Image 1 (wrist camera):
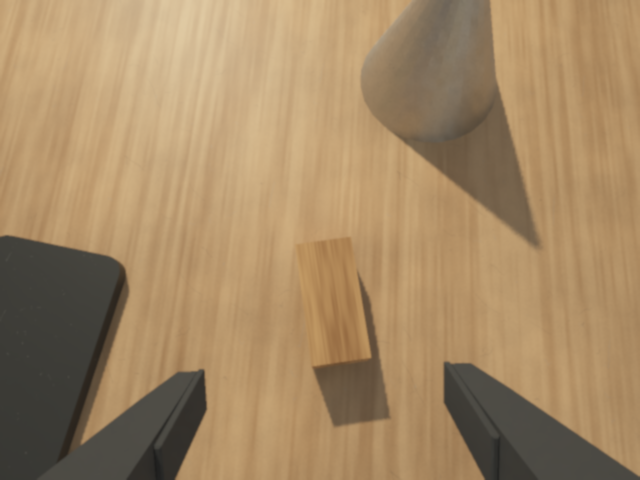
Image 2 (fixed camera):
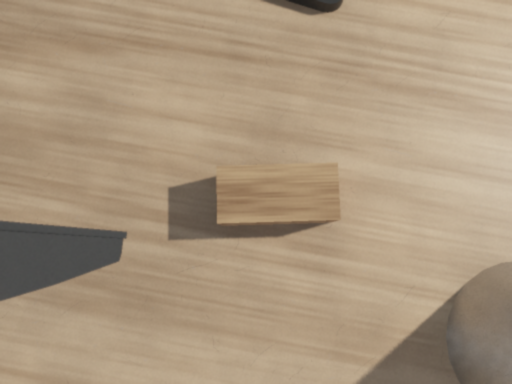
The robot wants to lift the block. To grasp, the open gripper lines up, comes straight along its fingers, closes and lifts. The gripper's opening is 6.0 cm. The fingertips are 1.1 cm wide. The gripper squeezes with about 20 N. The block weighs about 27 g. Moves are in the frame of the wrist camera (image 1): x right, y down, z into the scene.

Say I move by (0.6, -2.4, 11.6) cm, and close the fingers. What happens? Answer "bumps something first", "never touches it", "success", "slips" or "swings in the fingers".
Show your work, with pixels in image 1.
Open fingertips: (272, 267) and (396, 264)
Their height above the table: 3.1 cm
Way in: clear.
Between the pads: nothing. They close 0.2 cm short of it.
Answer: never touches it

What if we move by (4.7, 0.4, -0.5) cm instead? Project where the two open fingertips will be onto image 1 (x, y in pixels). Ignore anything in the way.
(393, 412) and (639, 405)

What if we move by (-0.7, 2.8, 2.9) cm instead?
(203, 452) and (396, 446)

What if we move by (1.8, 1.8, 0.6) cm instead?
(280, 448) and (506, 442)
